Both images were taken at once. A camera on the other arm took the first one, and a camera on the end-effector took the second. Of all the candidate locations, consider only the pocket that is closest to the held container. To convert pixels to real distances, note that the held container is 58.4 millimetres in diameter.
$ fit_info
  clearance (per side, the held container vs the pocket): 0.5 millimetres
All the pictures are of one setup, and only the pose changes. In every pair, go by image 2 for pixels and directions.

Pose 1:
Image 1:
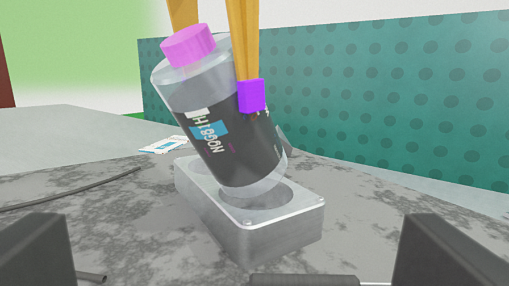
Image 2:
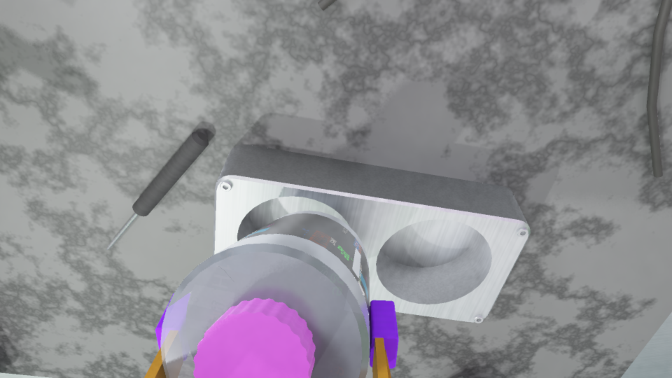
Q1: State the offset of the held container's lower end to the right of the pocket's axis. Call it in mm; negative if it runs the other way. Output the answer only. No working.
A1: +8.2

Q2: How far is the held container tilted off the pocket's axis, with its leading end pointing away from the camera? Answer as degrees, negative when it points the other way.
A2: +31

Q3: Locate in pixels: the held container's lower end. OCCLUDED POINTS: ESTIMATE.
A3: (309, 270)

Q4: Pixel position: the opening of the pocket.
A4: (295, 244)

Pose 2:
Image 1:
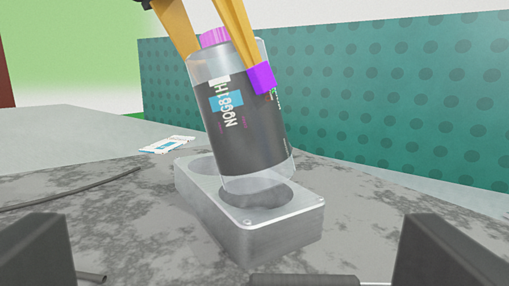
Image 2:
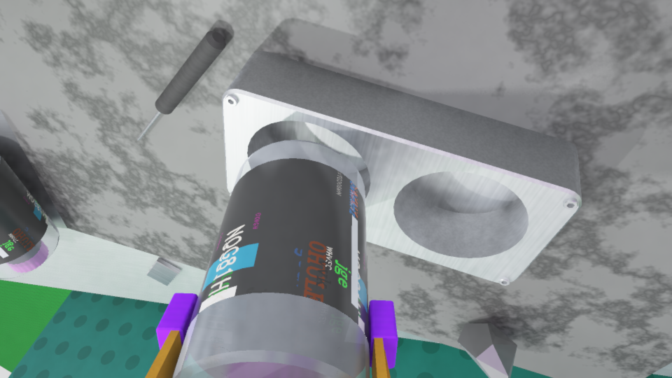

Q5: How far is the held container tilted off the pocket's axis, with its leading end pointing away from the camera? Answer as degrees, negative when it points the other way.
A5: +14

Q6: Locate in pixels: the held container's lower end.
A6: (300, 191)

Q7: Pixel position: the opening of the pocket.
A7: (307, 171)

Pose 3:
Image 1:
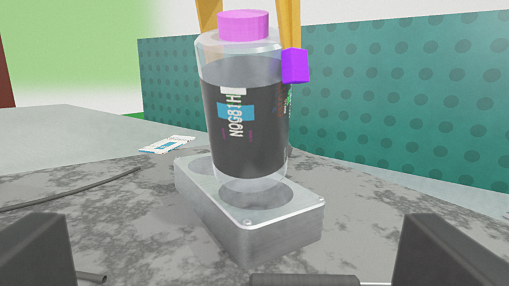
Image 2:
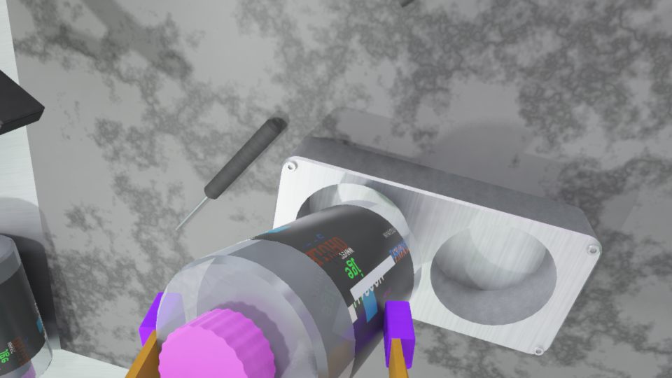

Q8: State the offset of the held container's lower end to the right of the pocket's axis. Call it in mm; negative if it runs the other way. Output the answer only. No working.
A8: +8.8

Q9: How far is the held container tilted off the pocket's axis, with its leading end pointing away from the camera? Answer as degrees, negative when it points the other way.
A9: +12

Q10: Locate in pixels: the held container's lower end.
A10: (362, 260)

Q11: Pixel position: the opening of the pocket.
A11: (350, 237)
